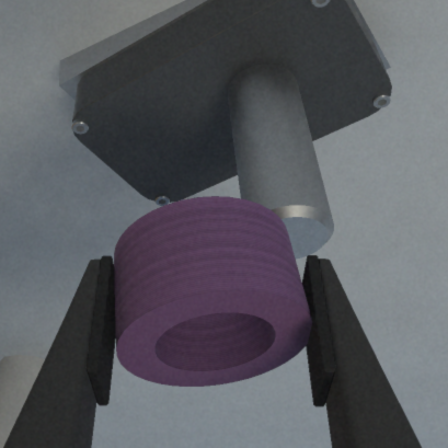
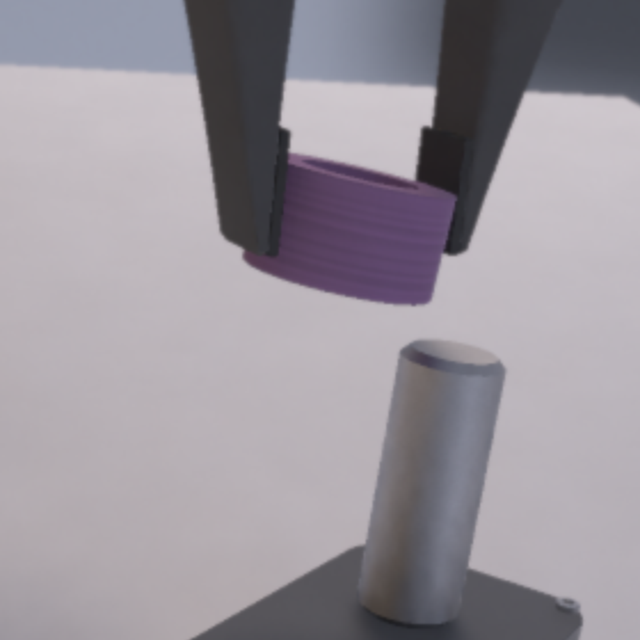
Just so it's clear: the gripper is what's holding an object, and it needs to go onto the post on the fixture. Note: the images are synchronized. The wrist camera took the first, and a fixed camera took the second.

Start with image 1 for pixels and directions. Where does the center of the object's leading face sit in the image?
[201, 251]
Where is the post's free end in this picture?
[291, 239]
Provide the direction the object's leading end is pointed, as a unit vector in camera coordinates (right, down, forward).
[-0.11, -0.69, 0.72]
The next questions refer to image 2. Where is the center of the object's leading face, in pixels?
[337, 279]
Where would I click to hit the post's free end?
[454, 351]
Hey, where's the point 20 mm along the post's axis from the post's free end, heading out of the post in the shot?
[472, 256]
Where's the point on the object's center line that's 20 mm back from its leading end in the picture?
[359, 182]
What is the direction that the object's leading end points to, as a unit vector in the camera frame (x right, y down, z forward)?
[-0.23, 0.95, 0.20]
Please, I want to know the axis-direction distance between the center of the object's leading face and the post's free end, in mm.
11.0 mm
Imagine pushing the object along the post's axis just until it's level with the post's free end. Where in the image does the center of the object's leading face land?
[328, 331]
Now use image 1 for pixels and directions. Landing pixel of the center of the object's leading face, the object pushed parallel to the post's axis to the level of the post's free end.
[199, 211]
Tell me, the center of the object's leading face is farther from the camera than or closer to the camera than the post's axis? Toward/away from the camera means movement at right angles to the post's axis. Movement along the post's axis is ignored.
closer
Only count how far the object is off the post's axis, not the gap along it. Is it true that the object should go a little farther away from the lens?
Yes
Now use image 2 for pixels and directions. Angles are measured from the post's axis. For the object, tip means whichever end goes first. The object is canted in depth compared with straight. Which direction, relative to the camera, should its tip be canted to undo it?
Away from the camera
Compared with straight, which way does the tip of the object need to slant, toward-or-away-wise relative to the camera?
Away from the camera
